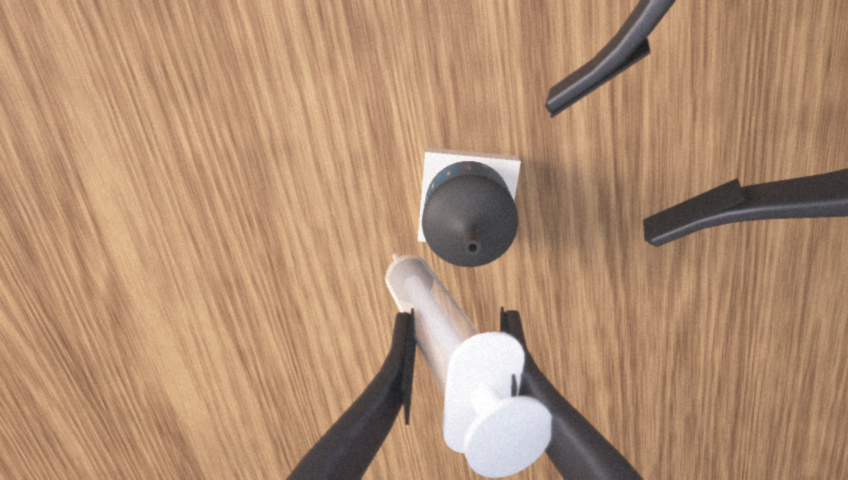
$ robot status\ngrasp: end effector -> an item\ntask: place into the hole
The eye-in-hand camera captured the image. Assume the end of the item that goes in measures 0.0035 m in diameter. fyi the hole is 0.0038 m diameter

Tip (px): (395, 256)
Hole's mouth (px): (472, 247)
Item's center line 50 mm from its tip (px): (431, 313)
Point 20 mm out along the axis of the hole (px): (474, 266)
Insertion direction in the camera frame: [0.05, -0.35, 0.93]
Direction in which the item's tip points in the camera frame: [-0.29, -0.35, 0.89]
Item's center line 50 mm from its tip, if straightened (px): (379, 314)
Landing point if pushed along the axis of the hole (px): (397, 251)

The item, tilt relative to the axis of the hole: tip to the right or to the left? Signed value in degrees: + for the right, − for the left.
-20

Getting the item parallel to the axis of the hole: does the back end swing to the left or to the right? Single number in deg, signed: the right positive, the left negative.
-20

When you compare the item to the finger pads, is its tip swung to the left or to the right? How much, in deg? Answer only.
Left, 20°

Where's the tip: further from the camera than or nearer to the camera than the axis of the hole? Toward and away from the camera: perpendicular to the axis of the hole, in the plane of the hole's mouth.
Further
